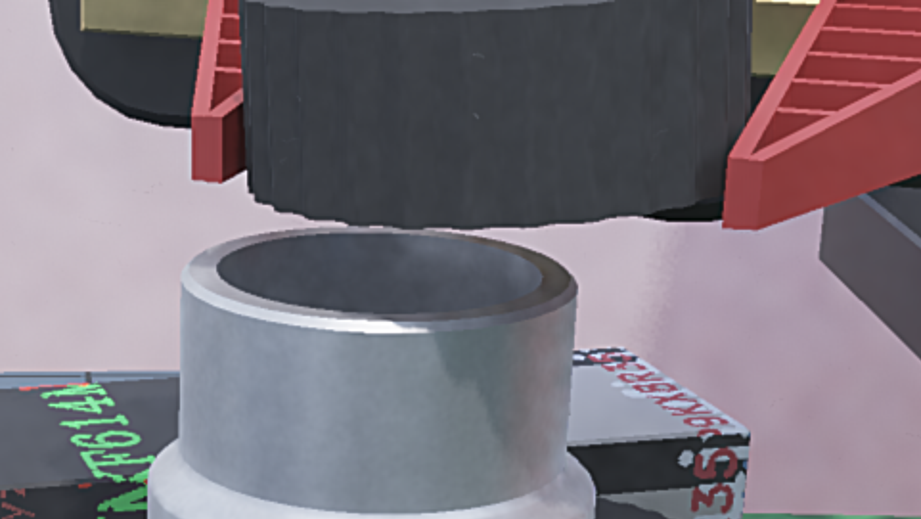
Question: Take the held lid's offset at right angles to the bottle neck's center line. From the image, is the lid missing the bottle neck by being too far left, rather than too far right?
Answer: No

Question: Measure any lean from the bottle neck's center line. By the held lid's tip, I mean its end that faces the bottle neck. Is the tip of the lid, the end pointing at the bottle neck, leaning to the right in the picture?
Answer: Yes

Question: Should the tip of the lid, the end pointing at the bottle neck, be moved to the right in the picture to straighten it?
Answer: No
